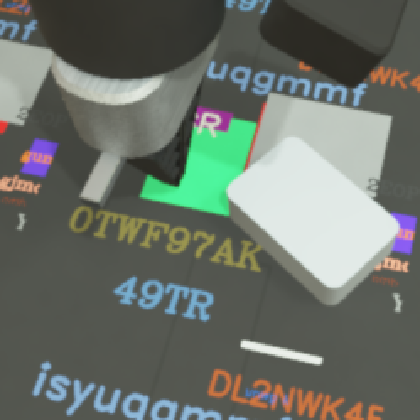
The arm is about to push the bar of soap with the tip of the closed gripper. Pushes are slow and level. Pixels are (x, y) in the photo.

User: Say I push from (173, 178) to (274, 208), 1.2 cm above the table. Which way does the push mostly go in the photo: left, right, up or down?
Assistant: right

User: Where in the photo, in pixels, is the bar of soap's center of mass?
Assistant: (311, 219)

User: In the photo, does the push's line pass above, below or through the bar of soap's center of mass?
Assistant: Through it

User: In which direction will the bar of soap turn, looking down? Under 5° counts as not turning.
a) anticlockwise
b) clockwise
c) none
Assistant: c
